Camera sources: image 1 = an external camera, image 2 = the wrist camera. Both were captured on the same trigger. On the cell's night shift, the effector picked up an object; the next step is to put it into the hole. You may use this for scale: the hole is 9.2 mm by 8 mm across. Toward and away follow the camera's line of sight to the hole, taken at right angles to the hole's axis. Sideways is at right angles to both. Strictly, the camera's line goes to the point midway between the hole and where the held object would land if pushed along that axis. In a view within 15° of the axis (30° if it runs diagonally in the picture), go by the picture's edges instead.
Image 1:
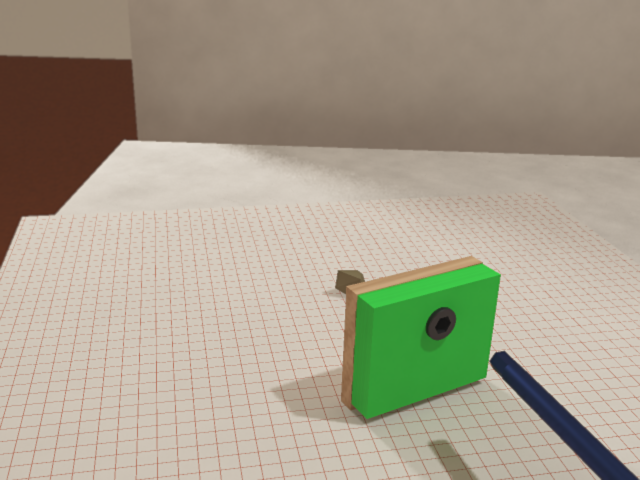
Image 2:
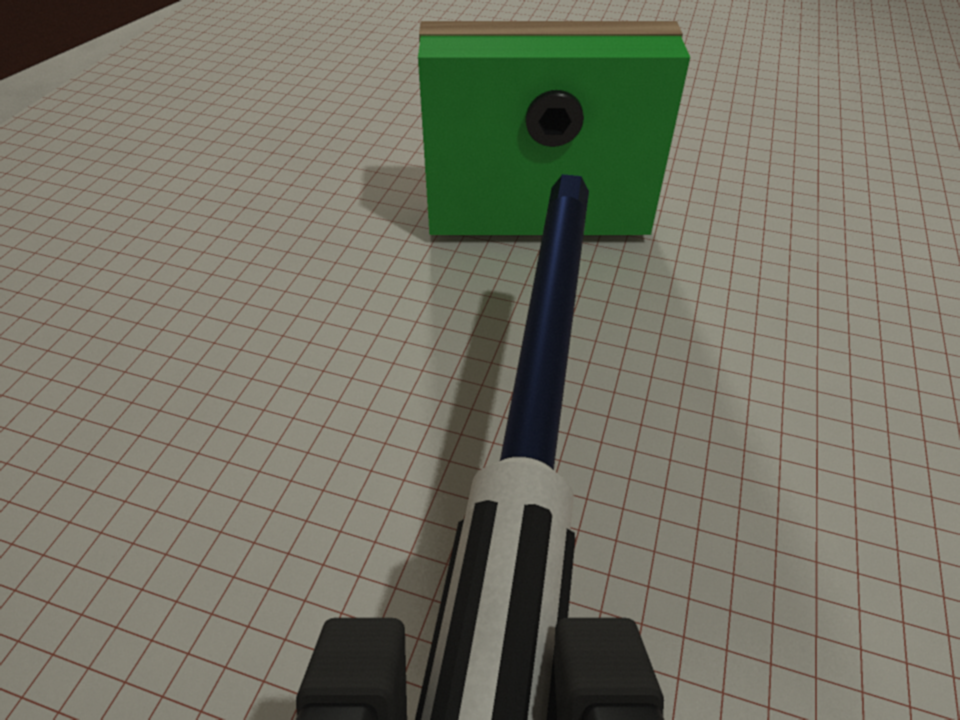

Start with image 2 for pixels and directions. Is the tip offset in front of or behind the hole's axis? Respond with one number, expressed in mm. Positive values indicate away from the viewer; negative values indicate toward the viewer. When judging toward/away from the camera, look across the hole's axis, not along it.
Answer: -1.5
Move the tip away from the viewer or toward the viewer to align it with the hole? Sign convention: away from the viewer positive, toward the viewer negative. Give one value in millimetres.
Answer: 1.5
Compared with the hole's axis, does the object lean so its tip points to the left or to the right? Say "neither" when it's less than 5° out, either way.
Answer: Right
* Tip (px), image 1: [497, 358]
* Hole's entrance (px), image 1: [443, 325]
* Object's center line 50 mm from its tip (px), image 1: [575, 435]
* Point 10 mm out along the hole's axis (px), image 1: [457, 335]
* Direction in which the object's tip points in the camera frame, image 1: [-0.34, -0.40, 0.85]
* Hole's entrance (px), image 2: [554, 121]
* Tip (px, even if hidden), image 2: [570, 187]
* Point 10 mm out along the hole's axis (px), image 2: [557, 141]
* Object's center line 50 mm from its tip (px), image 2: [546, 338]
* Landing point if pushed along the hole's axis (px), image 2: [559, 115]
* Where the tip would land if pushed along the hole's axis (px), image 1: [445, 321]
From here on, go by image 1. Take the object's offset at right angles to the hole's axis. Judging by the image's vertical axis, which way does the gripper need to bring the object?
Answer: Down
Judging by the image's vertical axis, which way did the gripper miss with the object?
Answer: Up
